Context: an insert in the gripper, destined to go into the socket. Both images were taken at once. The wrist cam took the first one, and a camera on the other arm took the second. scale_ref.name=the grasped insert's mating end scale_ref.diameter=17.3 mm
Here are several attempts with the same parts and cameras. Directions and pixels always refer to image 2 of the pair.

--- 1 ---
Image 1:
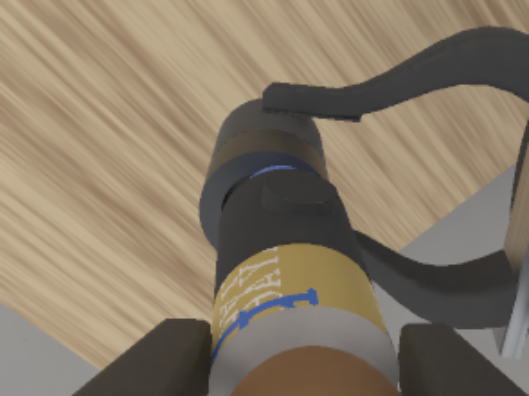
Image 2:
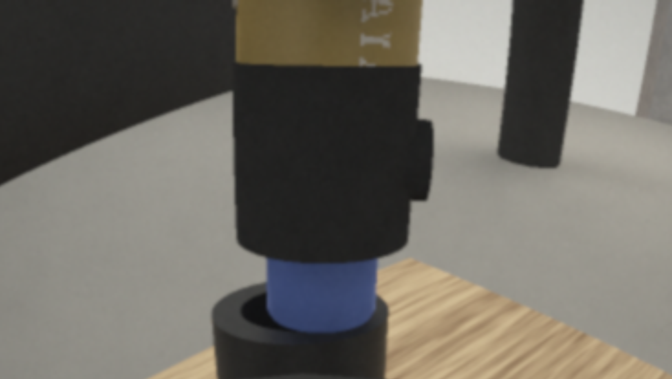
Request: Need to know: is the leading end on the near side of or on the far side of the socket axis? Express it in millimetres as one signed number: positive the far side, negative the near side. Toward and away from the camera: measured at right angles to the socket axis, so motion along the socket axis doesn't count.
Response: -2.6
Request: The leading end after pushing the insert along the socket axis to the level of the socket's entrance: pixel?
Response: (321, 313)

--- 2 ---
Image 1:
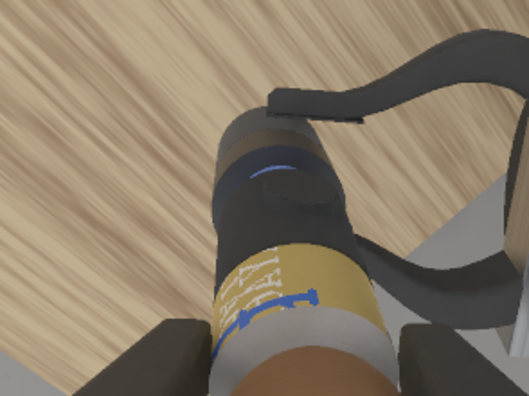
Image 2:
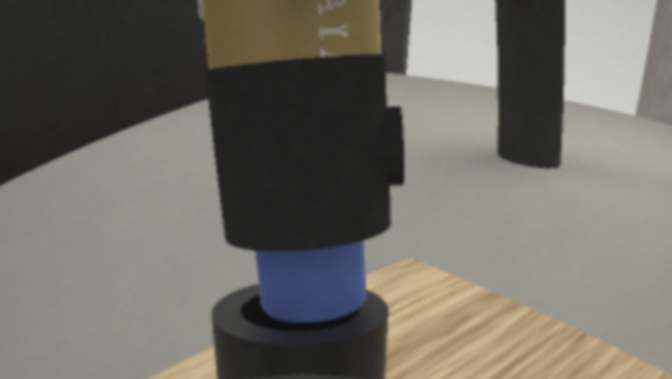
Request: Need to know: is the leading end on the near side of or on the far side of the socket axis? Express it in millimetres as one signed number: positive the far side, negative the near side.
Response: 0.2
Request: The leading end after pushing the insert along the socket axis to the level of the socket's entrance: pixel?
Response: (314, 306)

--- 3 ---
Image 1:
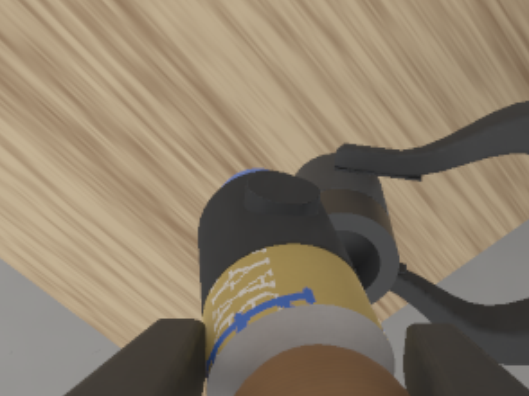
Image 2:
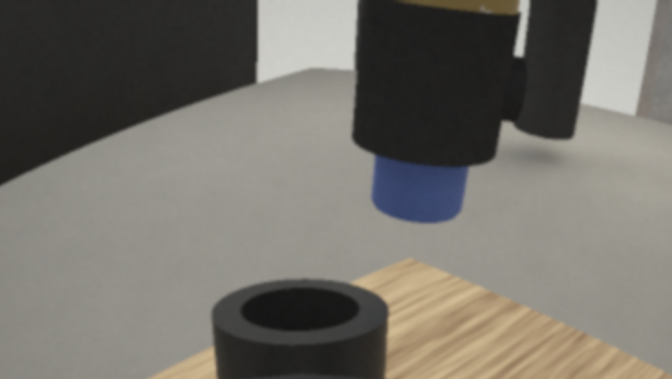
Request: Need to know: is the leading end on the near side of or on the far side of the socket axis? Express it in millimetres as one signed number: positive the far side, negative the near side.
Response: 22.9
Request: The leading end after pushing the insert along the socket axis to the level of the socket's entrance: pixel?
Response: (412, 268)

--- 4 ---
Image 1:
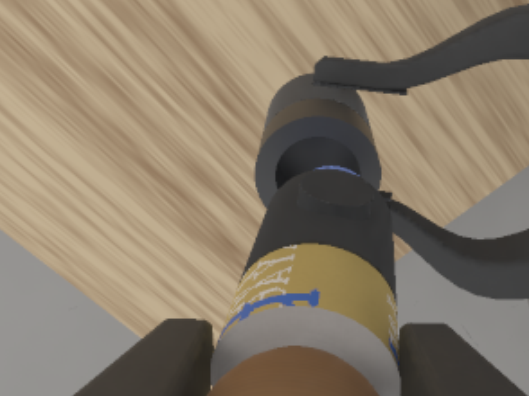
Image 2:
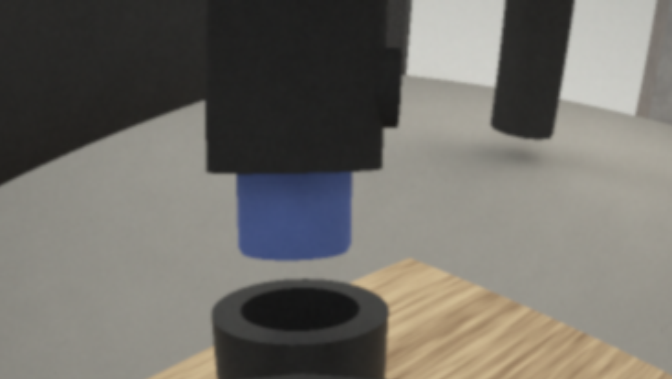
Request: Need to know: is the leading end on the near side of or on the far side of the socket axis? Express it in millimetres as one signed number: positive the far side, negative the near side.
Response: -3.1
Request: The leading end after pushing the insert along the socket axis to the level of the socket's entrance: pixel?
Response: (295, 314)
